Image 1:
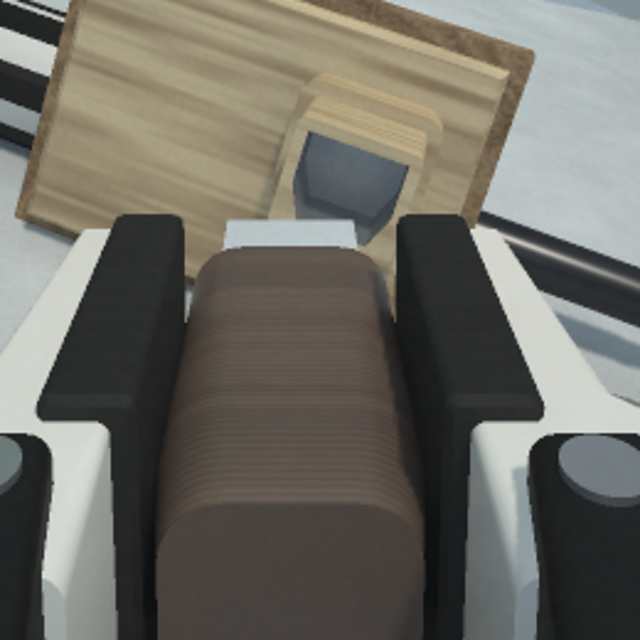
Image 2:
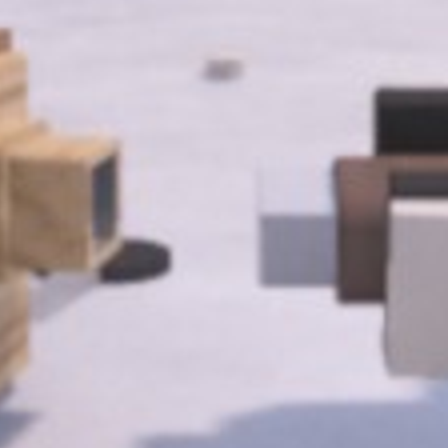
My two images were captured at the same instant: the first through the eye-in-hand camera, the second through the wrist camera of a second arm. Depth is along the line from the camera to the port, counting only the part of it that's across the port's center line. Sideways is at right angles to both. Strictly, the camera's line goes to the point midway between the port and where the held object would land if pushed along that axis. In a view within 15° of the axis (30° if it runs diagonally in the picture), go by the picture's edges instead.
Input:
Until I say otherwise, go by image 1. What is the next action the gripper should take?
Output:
Swing the grasped plug's tail end 11° to the left, pivoting on its tip. Twist it 17° clockwise, as seen from its tail end. Move the grasped plug 2 mm to the right and 2 mm nearer to the camera. Then guide it straight in.
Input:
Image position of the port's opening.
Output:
(344, 191)
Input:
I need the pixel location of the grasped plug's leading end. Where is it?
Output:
(290, 271)
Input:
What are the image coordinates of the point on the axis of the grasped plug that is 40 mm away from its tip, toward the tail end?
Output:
(290, 586)
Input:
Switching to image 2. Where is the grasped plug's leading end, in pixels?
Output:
(258, 230)
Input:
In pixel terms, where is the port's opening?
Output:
(105, 203)
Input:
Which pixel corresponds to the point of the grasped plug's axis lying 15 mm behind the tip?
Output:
(375, 229)
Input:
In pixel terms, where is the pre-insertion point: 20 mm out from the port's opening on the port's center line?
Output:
(254, 211)
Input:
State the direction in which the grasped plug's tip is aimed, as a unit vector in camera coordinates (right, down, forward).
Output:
[-1.00, 0.00, 0.02]
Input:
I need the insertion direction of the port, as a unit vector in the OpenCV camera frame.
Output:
[-0.98, -0.03, 0.21]
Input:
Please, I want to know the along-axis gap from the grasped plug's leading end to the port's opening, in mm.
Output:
21 mm
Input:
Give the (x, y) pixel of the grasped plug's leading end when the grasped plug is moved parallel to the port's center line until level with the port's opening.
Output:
(100, 222)
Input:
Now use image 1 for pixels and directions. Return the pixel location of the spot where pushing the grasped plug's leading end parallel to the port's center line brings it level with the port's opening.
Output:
(321, 198)
